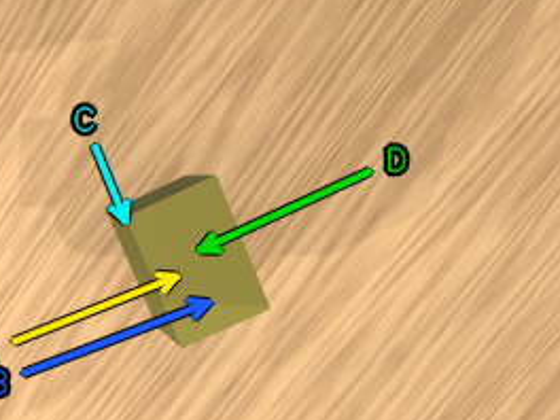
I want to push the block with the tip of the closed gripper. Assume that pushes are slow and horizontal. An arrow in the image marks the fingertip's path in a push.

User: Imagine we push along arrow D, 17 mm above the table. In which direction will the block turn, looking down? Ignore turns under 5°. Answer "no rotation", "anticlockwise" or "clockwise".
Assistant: no rotation
